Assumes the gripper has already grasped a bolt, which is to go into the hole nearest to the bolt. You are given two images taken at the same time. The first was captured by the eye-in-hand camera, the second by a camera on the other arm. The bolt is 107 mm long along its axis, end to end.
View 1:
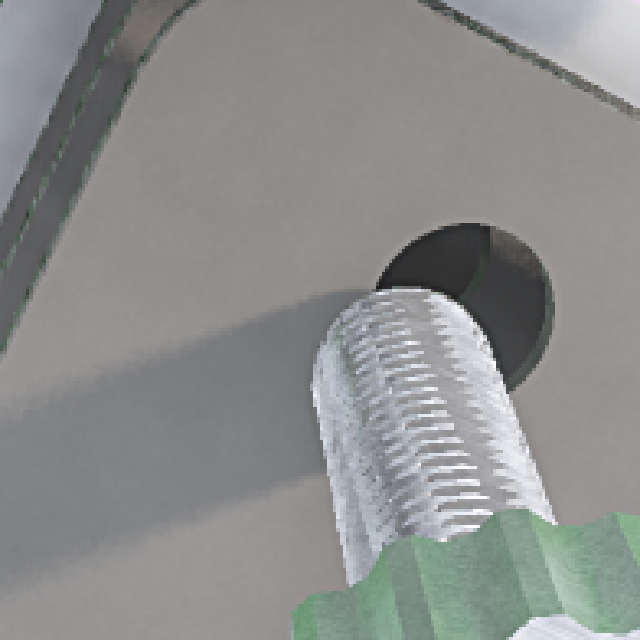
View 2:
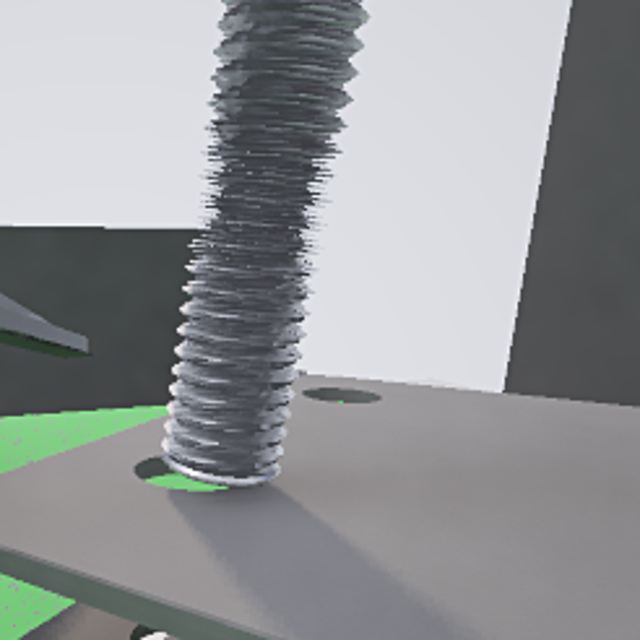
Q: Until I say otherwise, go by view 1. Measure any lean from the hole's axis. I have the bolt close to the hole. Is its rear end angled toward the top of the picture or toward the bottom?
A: Bottom
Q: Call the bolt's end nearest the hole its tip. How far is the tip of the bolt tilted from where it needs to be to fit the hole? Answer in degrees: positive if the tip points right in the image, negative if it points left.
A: +3°
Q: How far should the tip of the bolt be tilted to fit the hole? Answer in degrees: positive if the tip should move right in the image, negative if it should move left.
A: -3°
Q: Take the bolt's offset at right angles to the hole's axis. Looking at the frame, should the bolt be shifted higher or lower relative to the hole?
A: Higher
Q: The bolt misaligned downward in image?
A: Yes
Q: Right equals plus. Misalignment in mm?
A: -7 mm
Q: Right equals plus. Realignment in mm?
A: 7 mm
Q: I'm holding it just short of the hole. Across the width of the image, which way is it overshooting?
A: To the left.
